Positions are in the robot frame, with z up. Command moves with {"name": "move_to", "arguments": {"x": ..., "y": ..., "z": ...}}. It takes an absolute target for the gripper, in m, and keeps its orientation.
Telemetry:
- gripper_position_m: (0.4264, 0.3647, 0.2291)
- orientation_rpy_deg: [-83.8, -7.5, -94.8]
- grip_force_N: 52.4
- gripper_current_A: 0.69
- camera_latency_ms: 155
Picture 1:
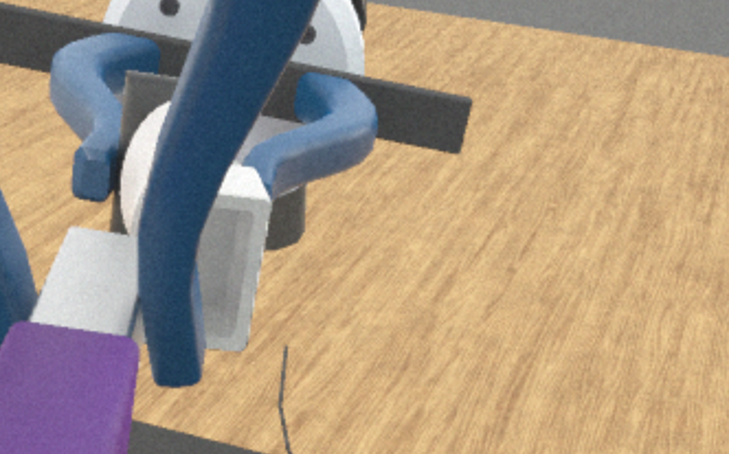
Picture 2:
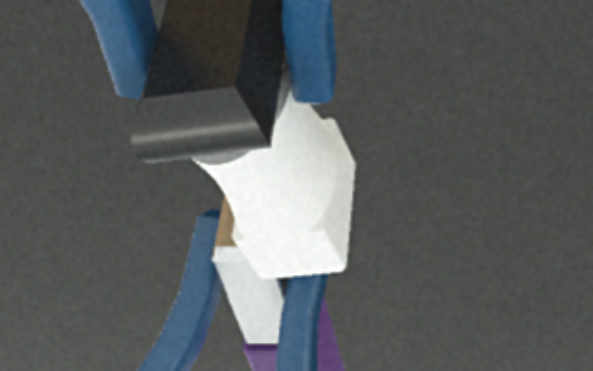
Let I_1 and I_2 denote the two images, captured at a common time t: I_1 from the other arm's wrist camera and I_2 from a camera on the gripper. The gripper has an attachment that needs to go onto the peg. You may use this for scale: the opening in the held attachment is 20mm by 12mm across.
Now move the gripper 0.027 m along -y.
{"name": "move_to", "arguments": {"x": 0.4264, "y": 0.3377, "z": 0.2291}}
